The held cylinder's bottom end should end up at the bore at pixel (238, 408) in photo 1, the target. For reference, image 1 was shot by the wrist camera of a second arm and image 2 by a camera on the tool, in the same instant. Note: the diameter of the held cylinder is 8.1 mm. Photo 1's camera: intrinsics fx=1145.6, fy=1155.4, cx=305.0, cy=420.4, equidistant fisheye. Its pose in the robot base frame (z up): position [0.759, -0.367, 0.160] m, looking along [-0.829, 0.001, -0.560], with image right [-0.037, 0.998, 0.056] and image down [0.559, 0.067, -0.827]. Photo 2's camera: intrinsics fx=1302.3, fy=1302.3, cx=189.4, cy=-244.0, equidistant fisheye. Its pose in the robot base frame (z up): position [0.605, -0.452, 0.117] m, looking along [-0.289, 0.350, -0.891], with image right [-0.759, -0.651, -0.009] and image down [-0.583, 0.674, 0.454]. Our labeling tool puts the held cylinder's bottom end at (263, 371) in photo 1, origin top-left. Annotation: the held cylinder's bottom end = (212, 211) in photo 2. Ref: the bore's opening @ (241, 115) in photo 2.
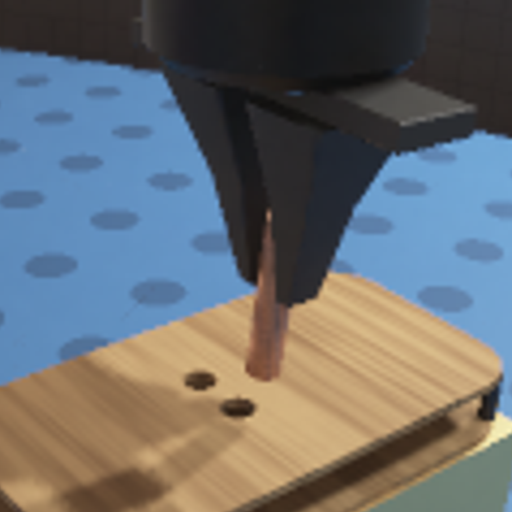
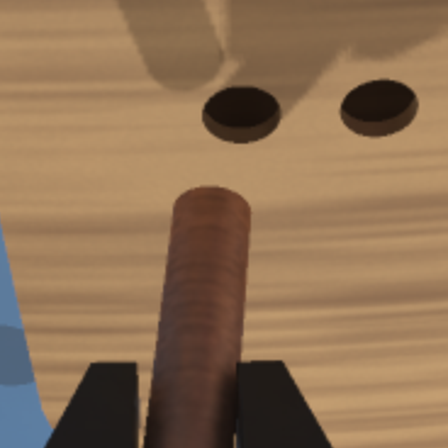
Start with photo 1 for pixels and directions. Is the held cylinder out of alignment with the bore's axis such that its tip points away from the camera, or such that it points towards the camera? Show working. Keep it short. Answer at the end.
If it were straight, the held cylinder would be seen about 58° from end-on
It's seen about 57° from end-on
Its rear end leans 58 - 57 = 1° towards the camera, so its tip points away from the camera
Final answer: away

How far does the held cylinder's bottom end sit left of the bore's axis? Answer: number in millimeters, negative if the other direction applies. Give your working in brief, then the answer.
Tip at (263, 371), bore at (238, 408)
Gap along the axis ≈ 10.1 mm
Pushed straight in, it lands at (261, 408)
Its miss has a component of 23.5 px right
Scale that way ≈ 4.32 px/mm
Offset = 23.5 / 4.32 = 5.4 mm
Final answer: -5.4

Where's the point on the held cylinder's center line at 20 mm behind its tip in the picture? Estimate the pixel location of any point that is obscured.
(274, 294)

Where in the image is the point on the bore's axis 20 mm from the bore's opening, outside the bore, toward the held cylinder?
(240, 332)

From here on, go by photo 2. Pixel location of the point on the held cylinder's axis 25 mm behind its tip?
(192, 415)

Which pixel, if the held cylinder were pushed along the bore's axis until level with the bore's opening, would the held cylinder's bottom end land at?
(211, 144)

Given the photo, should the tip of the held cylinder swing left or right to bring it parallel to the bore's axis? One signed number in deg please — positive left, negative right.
4

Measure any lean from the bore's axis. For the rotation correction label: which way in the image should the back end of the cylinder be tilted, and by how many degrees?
Right, 4°
